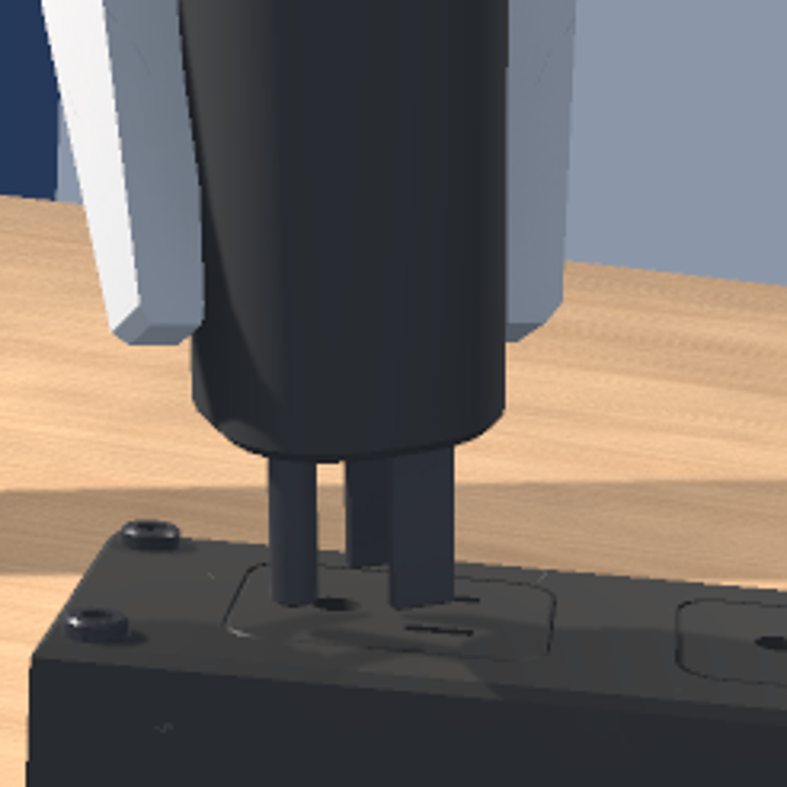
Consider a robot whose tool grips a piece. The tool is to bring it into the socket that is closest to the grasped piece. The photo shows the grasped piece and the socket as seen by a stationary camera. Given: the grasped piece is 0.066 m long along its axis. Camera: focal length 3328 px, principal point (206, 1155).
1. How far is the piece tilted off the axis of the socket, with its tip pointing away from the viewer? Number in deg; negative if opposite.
5.5
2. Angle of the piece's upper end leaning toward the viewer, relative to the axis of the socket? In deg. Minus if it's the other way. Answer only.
5.5
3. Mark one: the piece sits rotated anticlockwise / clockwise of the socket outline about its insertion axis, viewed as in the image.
anticlockwise
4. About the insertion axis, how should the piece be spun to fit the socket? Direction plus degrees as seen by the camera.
CW 25.2°
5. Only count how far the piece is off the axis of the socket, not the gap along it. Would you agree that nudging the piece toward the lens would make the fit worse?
Yes
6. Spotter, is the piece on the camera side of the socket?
Yes
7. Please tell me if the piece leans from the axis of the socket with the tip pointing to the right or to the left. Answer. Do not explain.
Right
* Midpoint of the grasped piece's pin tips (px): (351, 592)
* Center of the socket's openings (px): (393, 609)
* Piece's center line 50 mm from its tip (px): (341, 75)
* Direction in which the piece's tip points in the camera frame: [0.04, 0.87, 0.50]
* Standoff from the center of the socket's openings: 4 mm
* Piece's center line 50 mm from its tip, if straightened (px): (390, 67)
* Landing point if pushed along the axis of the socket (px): (348, 627)
